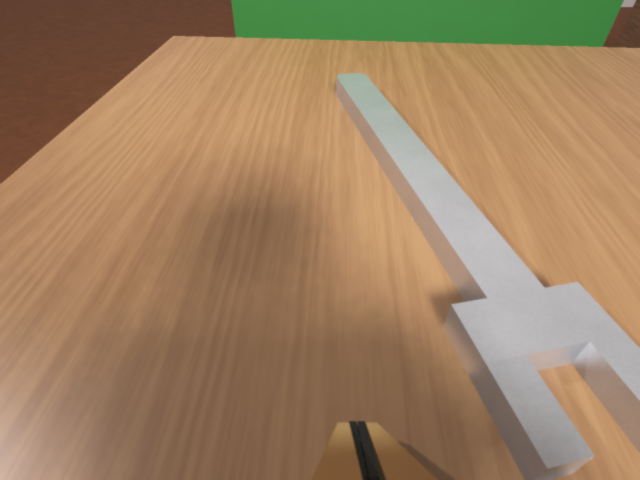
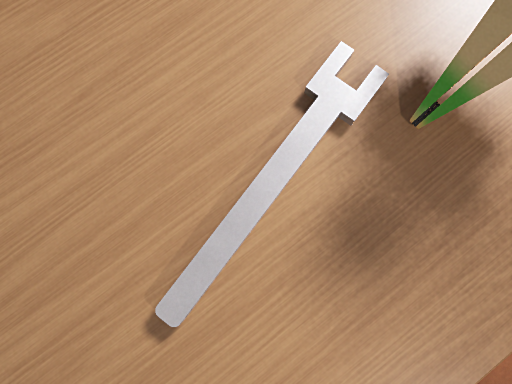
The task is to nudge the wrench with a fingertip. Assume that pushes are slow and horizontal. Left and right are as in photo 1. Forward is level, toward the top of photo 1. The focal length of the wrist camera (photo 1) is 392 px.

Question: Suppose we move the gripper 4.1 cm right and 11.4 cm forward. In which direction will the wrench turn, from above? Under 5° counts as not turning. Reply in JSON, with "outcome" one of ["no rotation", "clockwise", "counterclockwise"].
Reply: {"outcome": "no rotation"}
